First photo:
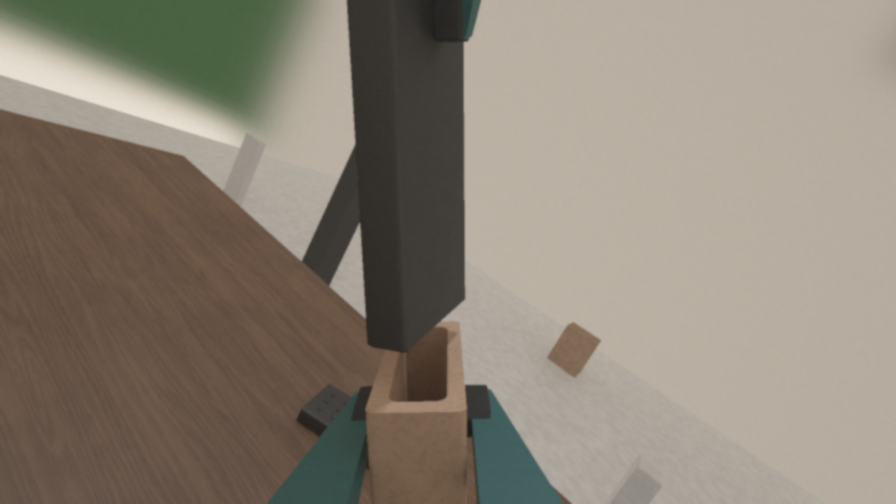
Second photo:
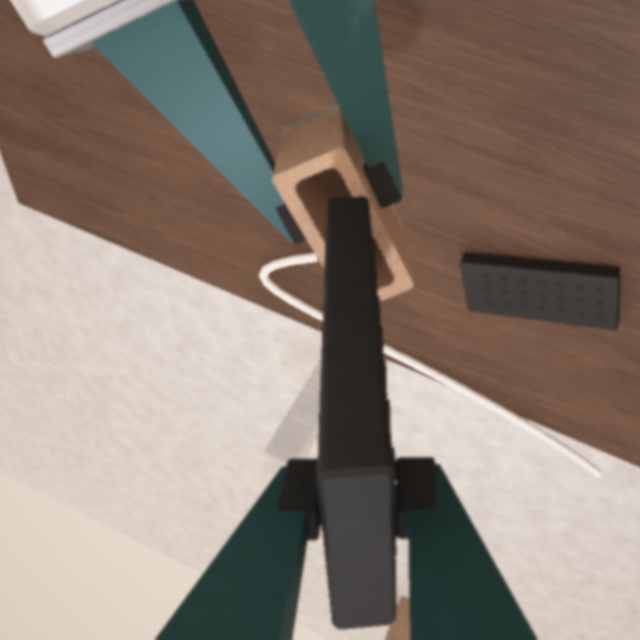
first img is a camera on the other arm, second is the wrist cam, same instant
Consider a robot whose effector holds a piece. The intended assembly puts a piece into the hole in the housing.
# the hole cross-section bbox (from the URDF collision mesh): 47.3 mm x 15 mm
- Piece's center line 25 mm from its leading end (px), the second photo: (352, 307)
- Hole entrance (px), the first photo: (422, 356)
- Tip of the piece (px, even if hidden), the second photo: (350, 260)
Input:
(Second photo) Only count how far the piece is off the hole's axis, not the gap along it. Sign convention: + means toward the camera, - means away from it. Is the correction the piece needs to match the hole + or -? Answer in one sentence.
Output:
The correction is +.
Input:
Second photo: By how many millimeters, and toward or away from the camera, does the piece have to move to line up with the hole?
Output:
3 mm toward the camera.
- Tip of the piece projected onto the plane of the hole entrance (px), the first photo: (423, 352)
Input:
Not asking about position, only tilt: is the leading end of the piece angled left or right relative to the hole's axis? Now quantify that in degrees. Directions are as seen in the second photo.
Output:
0°
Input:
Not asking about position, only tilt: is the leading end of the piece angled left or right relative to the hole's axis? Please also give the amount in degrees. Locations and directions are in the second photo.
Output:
0°
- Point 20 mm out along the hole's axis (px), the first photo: (420, 294)
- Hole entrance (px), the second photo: (347, 235)
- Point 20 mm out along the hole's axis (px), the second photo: (347, 269)
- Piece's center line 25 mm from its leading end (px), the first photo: (420, 241)
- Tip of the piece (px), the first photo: (423, 320)
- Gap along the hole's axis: 11 mm
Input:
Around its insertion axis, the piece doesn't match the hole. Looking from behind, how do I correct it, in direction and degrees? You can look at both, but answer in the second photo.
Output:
Counter-clockwise by 23°
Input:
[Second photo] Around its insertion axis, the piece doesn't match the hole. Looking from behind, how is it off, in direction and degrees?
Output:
Clockwise by 23°
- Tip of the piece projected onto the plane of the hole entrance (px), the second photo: (350, 243)
